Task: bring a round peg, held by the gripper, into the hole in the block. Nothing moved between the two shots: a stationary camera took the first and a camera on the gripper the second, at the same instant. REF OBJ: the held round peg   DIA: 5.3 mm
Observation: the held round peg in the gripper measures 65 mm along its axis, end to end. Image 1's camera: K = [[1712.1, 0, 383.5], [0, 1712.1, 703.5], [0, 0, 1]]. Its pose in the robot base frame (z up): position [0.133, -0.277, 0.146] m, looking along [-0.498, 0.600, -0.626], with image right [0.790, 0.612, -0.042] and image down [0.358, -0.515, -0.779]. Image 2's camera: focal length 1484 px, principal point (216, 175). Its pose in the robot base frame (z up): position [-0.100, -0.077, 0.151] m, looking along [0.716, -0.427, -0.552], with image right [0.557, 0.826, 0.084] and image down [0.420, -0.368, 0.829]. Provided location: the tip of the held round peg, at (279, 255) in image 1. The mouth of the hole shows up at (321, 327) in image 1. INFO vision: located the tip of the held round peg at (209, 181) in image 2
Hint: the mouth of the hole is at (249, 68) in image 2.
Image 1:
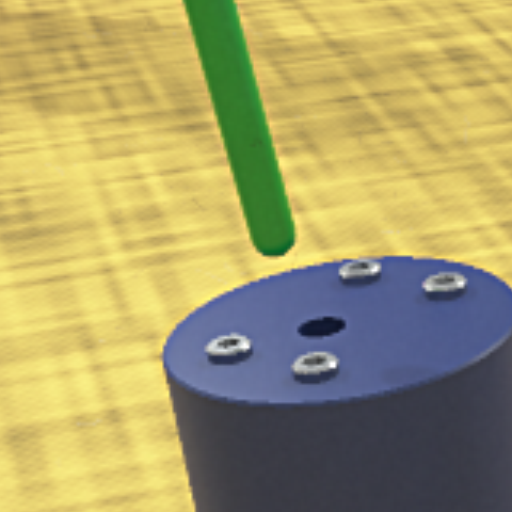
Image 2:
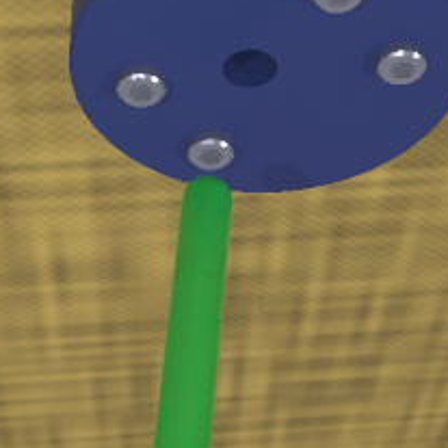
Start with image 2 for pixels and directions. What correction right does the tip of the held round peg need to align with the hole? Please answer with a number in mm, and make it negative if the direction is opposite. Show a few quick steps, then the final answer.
Tip at (209, 181), hole at (249, 68)
Gap along the axis ≈ 11.5 mm
Pushed straight in, it lands at (207, 99)
Its miss has a component of 43.6 px left
Scale that way ≈ 9.26 px/mm
Offset = 43.6 / 9.26 = 4.7 mm
Final answer: +4.7

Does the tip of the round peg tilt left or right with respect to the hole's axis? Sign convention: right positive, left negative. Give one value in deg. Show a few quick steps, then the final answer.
Tip at (209, 181)
20 mm back along its center line: (192, 343)
If it were straight, that would be at (213, 344)
The difference has a component of 20.7 px left
At about 10.42 px/mm, that's 20.7 / 10.42 = 2.0 mm
Its tail end leans asin(2.0 / 20) = 6° that way, so its tip points right
Final answer: +6

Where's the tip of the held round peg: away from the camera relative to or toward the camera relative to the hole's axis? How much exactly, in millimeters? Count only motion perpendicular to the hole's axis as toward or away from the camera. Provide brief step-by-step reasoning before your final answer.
Image 2: tip at (209, 181), hole at (249, 68)
Image 1: tip at (279, 255), hole at (321, 327)
Let g be the gap along the axis, d the offset away from image 2's camera, and s the offset to the right in image 2
s ≈ -4.7 mm
In image 2 it looks 11.5 mm out along the axis: 0.73 g + 0.68 d + 0.01 s = 11.5
In image 1 it looks 8.5 mm out along the axis: 0.93 g - 0.36 d + 0.09 s = 8.5
Solving: g = 11.4 mm, d = 4.7 mm
Final answer: Away, 4.7 mm

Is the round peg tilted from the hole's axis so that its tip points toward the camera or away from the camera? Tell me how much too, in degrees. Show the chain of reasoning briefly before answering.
Tip at (209, 181)
20 mm back along its center line: (192, 343)
If it were straight, that would be at (213, 344)
The difference has a component of 0.0 px toward the camera
At about 5.63 px/mm, that's 0.0 / 5.63 = 0.0 mm
Its tail end leans asin(0.0 / 20) = 0° that way
Final answer: 0 degrees
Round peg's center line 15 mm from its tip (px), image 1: (243, 124)
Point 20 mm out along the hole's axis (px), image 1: (294, 159)
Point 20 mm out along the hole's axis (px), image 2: (257, 218)
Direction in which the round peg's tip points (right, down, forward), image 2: [0.08, -0.78, 0.62]
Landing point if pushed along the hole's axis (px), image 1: (295, 350)
